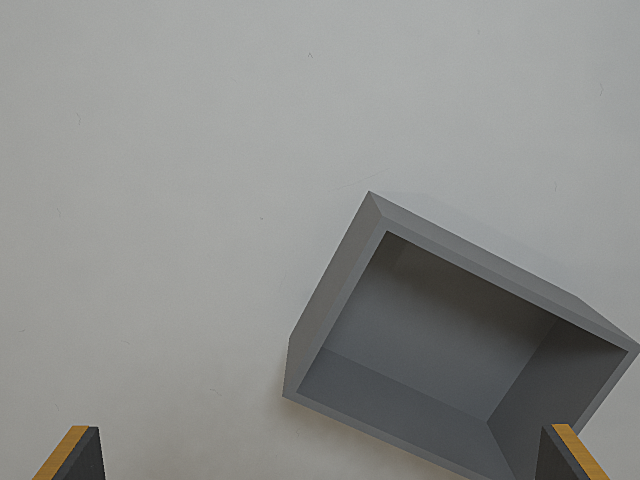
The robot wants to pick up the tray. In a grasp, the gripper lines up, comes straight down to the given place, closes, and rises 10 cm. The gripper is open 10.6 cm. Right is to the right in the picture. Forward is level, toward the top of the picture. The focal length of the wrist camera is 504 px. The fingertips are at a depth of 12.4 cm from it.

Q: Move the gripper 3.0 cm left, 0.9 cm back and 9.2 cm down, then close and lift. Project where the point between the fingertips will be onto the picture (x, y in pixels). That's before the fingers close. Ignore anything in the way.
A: (248, 331)

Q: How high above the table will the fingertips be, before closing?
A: 2.8 cm

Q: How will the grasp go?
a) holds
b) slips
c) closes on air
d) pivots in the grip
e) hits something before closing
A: a

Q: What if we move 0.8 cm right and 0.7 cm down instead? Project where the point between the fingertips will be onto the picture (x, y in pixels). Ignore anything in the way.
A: (351, 444)
